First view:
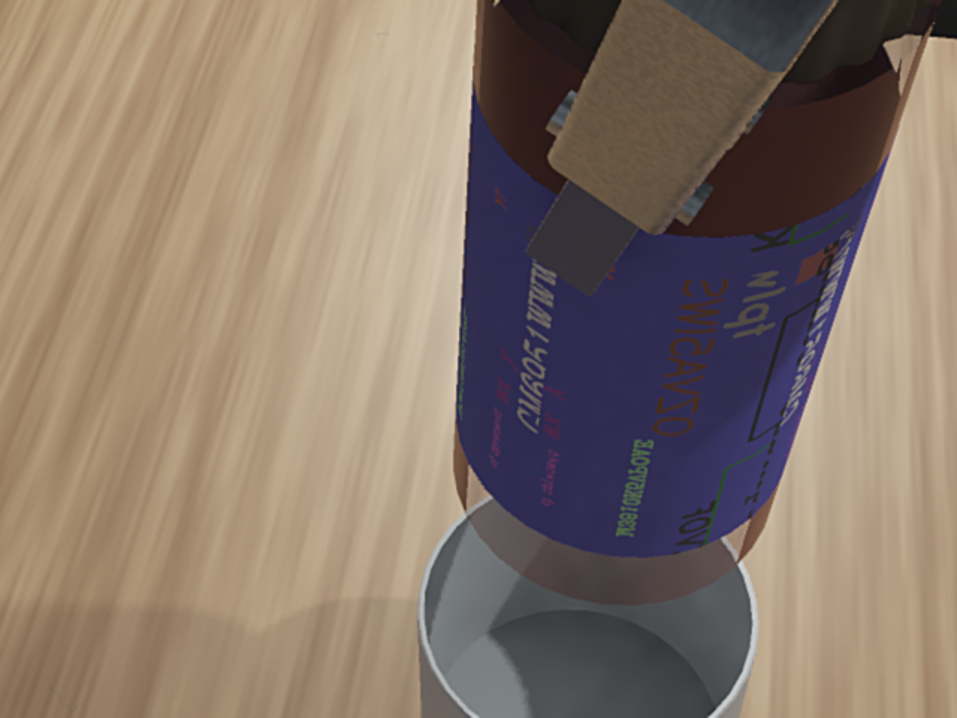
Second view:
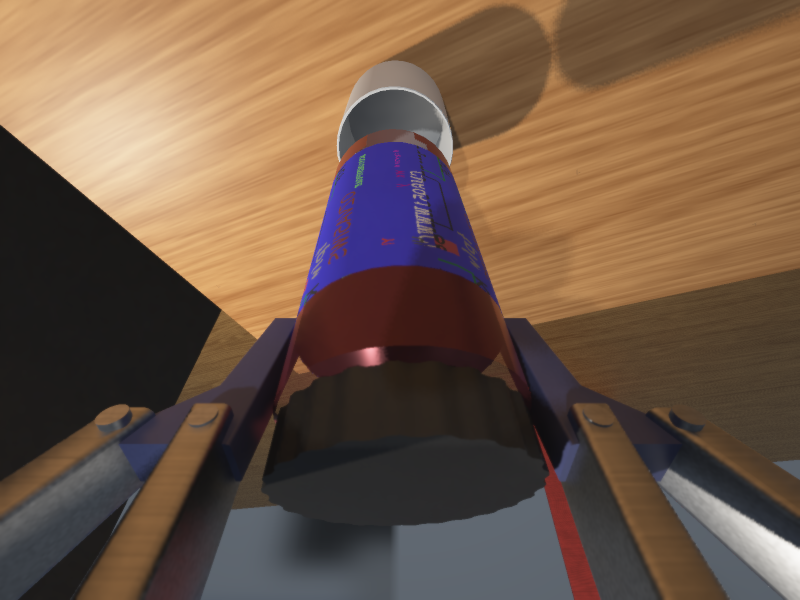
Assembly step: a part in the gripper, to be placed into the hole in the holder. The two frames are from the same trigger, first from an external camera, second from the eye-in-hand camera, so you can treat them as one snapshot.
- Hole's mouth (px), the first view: (587, 607)
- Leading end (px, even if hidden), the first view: (612, 469)
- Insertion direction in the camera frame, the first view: [-0.01, 0.65, 0.76]
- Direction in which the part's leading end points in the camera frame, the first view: [-0.04, 0.61, 0.79]
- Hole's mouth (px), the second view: (395, 154)
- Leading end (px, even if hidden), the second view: (393, 191)
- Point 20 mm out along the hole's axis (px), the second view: (394, 170)
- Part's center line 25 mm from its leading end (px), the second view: (395, 219)
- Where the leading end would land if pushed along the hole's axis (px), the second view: (395, 150)
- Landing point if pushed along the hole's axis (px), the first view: (596, 611)
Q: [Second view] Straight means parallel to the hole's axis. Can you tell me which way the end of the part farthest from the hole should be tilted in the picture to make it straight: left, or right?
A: Left
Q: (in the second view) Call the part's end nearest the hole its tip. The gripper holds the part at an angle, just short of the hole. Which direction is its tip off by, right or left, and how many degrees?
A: Left, 2 degrees
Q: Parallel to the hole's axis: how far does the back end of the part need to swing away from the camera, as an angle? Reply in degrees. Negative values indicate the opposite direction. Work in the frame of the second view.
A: 3
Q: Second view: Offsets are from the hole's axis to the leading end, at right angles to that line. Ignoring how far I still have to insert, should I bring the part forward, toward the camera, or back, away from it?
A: I should bring it back.
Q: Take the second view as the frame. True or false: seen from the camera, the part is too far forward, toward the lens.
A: True
